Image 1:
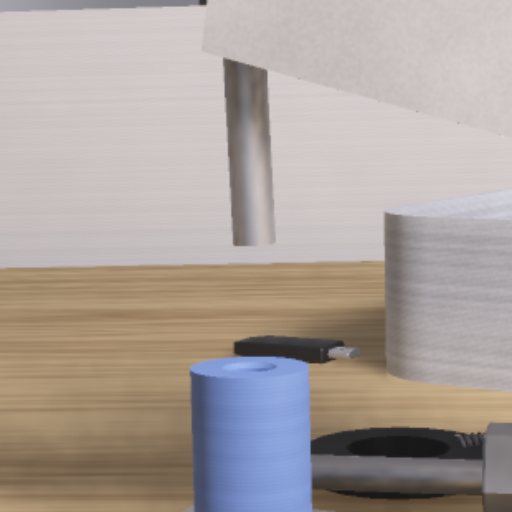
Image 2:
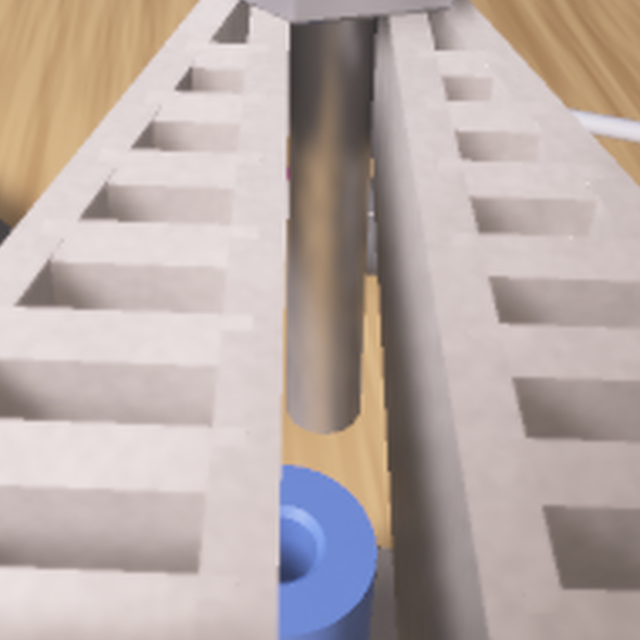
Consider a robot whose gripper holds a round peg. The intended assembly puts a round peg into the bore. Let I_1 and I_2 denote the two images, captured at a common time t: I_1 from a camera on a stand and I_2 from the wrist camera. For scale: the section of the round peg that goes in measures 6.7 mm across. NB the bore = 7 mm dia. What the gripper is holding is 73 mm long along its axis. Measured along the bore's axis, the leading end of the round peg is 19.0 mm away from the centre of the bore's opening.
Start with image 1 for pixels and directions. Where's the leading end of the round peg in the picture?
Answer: [254, 243]

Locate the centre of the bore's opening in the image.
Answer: [249, 366]

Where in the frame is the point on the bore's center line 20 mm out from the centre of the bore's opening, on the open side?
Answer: [246, 239]

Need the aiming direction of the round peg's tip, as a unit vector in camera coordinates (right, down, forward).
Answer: [0.06, 0.99, 0.13]

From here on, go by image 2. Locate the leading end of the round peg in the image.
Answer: [323, 404]

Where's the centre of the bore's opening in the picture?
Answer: [281, 543]

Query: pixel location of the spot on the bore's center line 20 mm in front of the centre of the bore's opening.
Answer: [287, 388]

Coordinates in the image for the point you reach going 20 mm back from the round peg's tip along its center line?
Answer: [327, 218]

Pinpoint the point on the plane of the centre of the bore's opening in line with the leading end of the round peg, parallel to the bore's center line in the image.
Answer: [314, 551]

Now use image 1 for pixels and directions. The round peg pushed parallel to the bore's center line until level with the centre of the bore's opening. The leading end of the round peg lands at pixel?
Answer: [257, 363]

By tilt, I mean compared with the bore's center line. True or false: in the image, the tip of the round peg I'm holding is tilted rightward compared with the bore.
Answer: True

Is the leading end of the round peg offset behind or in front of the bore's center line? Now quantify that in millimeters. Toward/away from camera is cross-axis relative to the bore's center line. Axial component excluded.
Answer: 3.1 mm behind

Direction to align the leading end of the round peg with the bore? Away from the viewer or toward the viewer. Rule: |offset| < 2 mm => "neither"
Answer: toward

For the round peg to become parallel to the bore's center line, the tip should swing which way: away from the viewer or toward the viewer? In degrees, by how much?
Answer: 1° toward

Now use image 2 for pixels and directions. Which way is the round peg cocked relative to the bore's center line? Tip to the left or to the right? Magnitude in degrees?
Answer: 1° right
